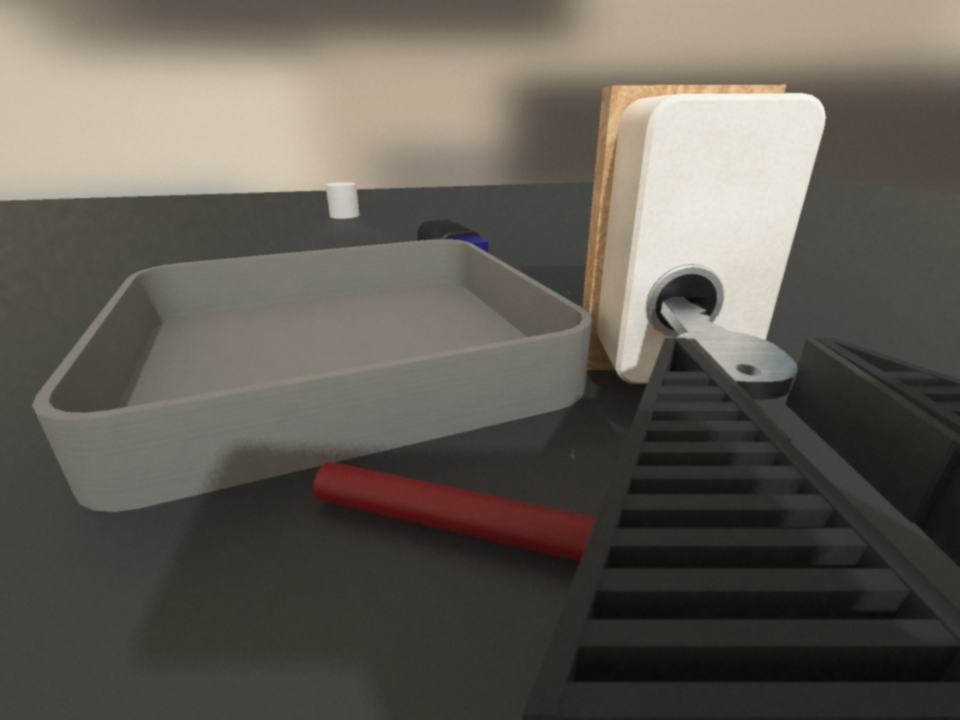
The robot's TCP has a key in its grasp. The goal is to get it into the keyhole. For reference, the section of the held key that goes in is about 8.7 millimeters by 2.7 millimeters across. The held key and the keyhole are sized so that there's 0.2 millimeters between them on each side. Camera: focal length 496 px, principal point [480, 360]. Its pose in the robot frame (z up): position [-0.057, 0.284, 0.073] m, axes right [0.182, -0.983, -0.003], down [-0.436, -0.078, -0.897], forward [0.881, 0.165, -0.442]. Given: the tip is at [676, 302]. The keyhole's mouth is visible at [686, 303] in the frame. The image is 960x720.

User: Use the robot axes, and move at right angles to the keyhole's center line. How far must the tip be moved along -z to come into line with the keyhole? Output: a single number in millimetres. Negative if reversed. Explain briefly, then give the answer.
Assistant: Move right ≈ 3.1 mm, along [0.18, -0.98, 0.00]
Move toward the bottom of the picture ≈ 0.8 mm, along [0.00, 0.00, -1.00]
z: 3.1 × 0.0 + 0.8 × -1.0 = -0.8 mm
Answer: 0.8
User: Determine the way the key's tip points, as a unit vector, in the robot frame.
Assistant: [0.98, 0.18, 0.04]
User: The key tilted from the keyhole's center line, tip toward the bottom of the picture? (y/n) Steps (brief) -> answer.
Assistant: Tip at [676, 302]
30 mm back along its center line: [731, 363]
If it were straight, that would be at [734, 357]
The difference has a component of 6.7 px toward the bottom of the picture
At about 5.0 px/mm, that's 6.7 / 5.0 = 1.3 mm
Its tail end leans asin(1.3 / 30) = 2° that way, so its tip points toward the top of the picture
Answer: No
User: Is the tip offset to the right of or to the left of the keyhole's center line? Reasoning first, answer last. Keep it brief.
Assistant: Tip at [676, 302], keyhole at [686, 303]
Gap along the axis ≈ 1.6 mm
Pushed straight in, it lands at [673, 299]
Its miss has a component of 12.7 px left
Scale that way ≈ 4.14 px/mm
Offset = 12.7 / 4.14 = 3.1 mm
Answer: Left
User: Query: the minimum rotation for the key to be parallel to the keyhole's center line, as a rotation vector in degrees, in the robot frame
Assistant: [0, 3, 0]
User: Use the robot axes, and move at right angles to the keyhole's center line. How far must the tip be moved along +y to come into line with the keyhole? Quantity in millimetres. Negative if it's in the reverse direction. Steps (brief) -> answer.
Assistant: Move right ≈ 3.1 mm, along [0.18, -0.98, 0.00]
Move toward the bottom of the picture ≈ 0.8 mm, along [0.00, 0.00, -1.00]
y: 3.1 × -0.98 + 0.8 × 0.0 = -3.0 mm
Answer: -3.0
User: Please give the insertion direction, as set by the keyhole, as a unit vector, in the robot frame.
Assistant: [0.98, 0.18, 0.00]
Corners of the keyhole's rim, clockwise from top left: [668, 297], [706, 297], [703, 309], [666, 309]
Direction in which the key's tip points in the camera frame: [0.01, -0.48, 0.88]
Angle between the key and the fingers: 3°
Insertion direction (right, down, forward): [0.00, -0.44, 0.90]
